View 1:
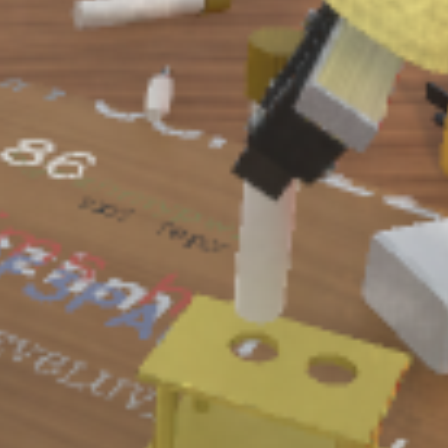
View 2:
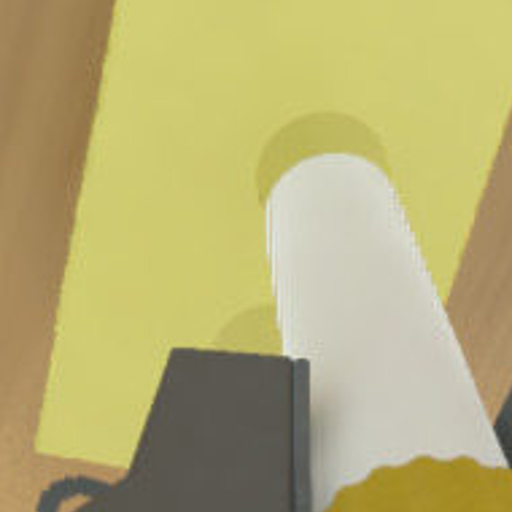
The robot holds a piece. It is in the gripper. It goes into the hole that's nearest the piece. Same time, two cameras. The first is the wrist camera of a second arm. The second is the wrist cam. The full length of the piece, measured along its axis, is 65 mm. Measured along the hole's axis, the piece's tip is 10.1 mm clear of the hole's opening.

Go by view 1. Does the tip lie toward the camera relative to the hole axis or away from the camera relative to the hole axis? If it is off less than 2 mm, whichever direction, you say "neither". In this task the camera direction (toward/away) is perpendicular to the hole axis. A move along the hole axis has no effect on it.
neither
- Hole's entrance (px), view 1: x=254, y=346
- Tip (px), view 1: x=258, y=310
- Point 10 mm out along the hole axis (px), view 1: x=258, y=310
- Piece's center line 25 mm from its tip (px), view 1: x=268, y=212
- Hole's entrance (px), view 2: x=322, y=177
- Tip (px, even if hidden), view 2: x=330, y=215
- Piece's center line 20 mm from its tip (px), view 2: x=357, y=313
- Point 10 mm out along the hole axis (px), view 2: x=333, y=216
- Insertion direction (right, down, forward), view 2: [0.04, -0.51, 0.86]
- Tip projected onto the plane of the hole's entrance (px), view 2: x=319, y=175
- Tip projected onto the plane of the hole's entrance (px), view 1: x=253, y=347
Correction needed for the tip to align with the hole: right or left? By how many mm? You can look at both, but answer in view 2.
0 mm
